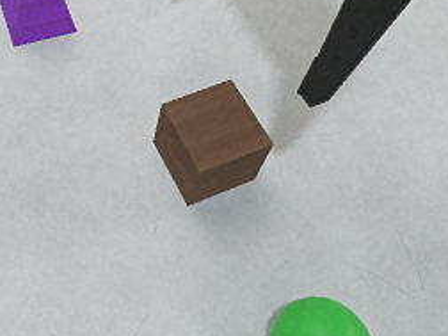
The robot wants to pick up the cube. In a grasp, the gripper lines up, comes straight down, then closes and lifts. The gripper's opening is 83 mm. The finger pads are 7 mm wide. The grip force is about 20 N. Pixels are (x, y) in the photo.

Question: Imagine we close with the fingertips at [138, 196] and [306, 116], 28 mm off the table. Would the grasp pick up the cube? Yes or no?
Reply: Yes
